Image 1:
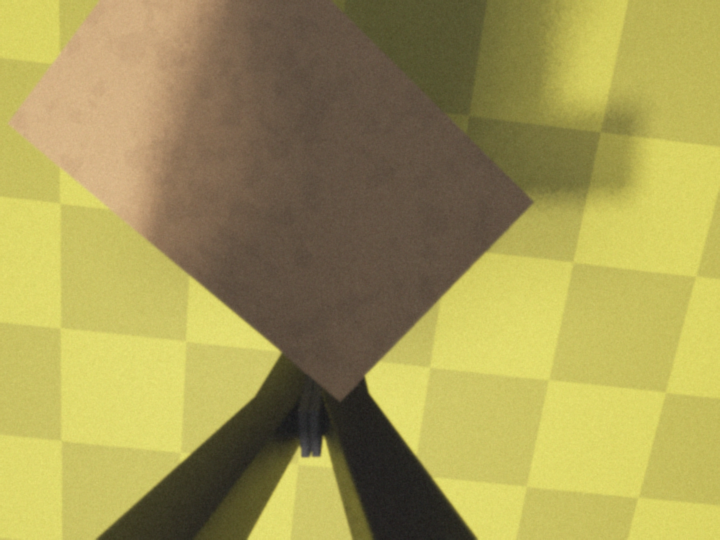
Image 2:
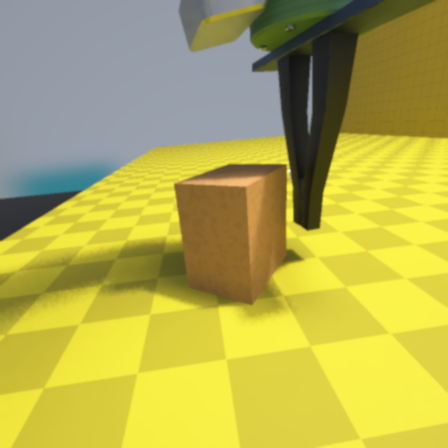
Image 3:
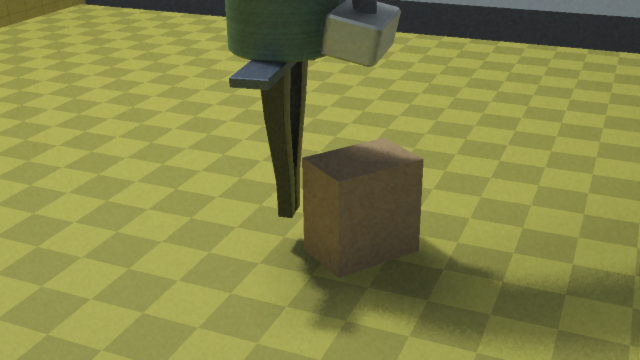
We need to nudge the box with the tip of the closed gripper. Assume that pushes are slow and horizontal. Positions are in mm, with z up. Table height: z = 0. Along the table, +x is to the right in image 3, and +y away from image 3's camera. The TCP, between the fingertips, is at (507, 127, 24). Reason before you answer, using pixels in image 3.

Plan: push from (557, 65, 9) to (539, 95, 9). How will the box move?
Center of mass: (361, 205)
Path: (368, 279) to (338, 254)
Looking along the push, its line passes 25 mm left of the center of mass.
Pushing on the left turns it clockwise.
Answer: It slides, and turns clockwise by about 35° (seen from above).
